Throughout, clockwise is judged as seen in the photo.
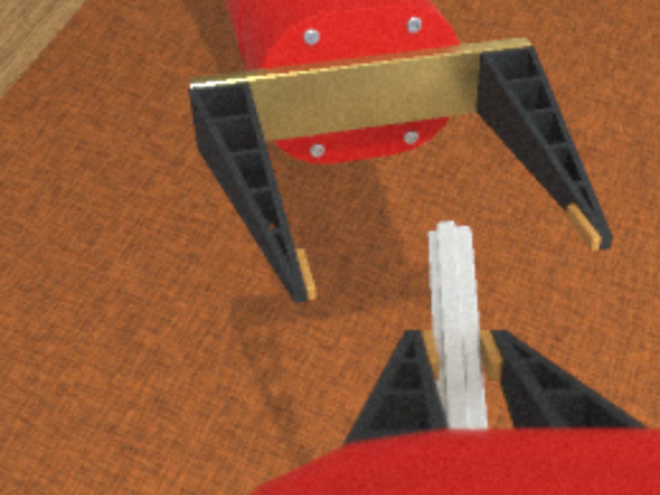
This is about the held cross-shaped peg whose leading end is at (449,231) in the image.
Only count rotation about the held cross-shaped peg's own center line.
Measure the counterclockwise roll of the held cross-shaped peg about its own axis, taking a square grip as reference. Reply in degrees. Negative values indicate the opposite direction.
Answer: +17
